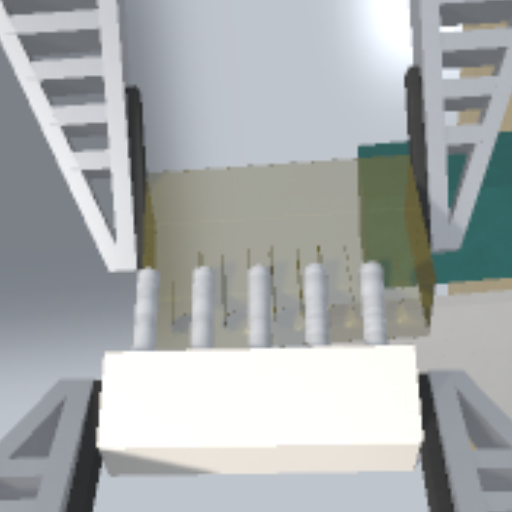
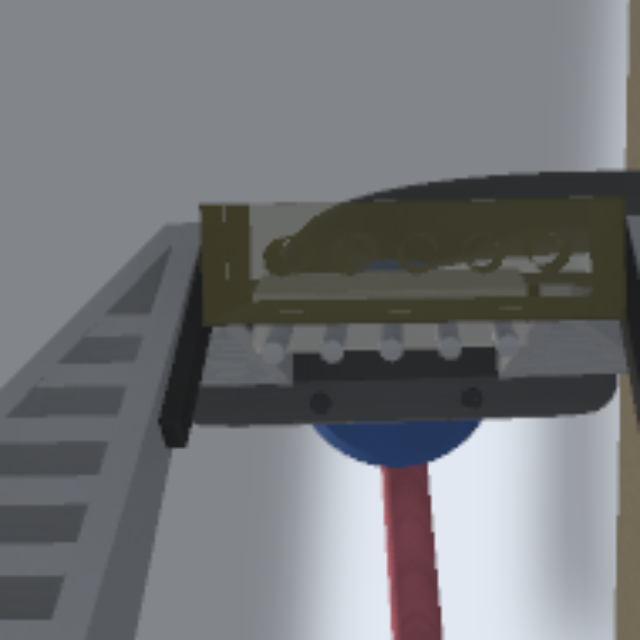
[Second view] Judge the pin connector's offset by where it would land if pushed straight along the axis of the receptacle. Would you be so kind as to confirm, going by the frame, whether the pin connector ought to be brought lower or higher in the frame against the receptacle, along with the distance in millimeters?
Higher, 14 mm

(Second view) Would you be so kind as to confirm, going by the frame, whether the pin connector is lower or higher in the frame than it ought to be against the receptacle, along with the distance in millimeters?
Lower, 14 mm

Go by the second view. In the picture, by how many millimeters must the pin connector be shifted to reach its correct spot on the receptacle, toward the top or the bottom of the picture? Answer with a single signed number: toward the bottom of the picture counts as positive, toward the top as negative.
-14 mm

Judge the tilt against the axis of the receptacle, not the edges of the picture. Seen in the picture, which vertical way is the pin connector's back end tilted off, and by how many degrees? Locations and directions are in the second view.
Up, 9°

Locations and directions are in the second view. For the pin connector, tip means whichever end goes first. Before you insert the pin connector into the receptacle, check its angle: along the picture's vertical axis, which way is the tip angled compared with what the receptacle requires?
Down

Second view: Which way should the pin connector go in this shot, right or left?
It should go right.

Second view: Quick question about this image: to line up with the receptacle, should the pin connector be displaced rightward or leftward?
It should be displaced rightward.

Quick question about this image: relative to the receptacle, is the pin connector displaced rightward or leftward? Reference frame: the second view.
It's displaced leftward.

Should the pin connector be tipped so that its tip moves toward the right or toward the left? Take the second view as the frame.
Its tip should move toward the left.

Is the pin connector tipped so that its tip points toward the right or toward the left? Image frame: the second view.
Its tip points toward the right.
